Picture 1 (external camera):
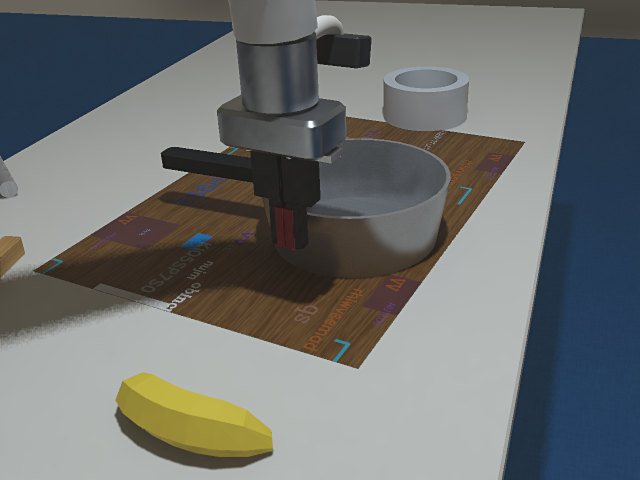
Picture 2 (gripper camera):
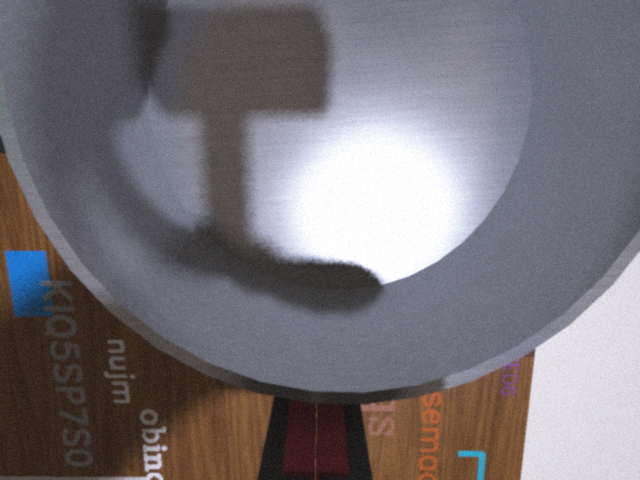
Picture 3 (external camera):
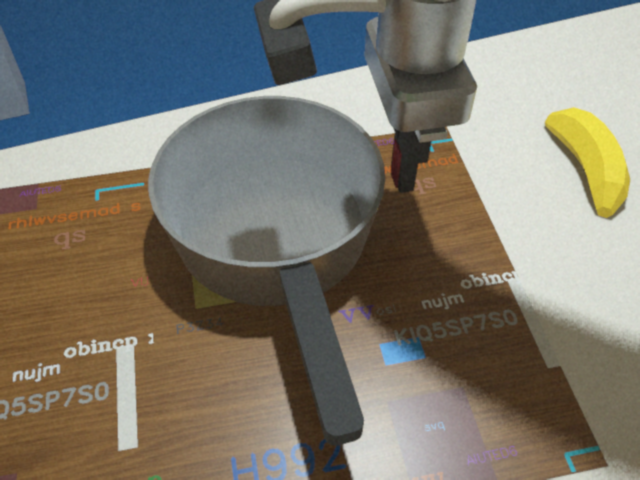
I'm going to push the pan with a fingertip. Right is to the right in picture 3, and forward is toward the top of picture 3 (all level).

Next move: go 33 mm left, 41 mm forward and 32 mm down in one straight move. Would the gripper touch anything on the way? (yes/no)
yes
